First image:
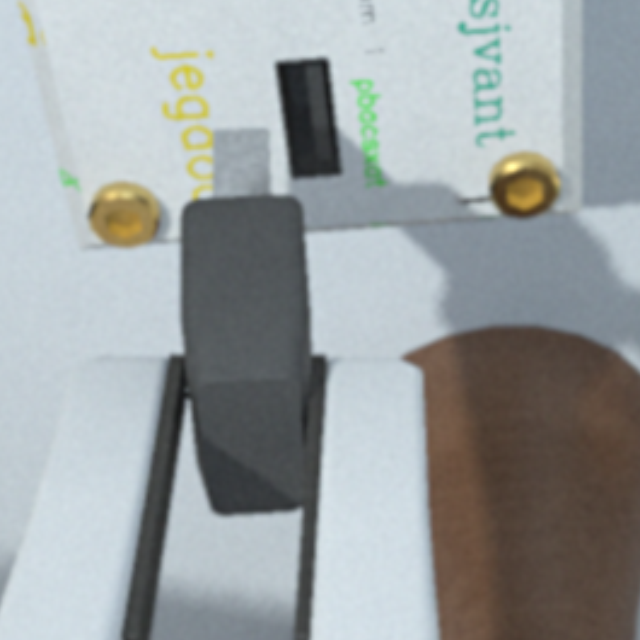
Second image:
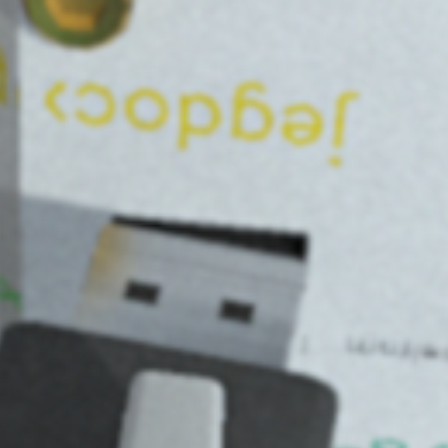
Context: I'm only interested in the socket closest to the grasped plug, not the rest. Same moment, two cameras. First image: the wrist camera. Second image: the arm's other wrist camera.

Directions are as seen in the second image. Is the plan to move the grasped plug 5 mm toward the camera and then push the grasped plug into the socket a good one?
Not yet. That move goes the wrong way. Tilt the grasped plug's tail end 3° right and 3° toward the camera, pivoting on its tip. Roll it 5° counterclockwise, as seen from its tail end. Move the grasped plug 5 mm away from the camera. Then push it straight in.
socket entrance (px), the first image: [309, 119]
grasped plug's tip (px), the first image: [244, 185]
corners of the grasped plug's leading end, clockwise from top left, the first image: [211, 127], [268, 125], [274, 240], [221, 242]
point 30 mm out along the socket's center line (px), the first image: [304, 346]
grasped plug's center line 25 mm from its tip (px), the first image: [251, 405]
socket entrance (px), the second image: [209, 254]
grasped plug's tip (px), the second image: [201, 271]
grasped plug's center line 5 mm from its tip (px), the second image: [187, 325]
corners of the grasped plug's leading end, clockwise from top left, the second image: [101, 219], [310, 260], [299, 321], [95, 281]
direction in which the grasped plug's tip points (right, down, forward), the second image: [0.10, -0.68, 0.73]
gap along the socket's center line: 9 mm
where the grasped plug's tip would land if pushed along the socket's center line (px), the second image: [215, 183]
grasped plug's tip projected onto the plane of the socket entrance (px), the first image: [248, 122]
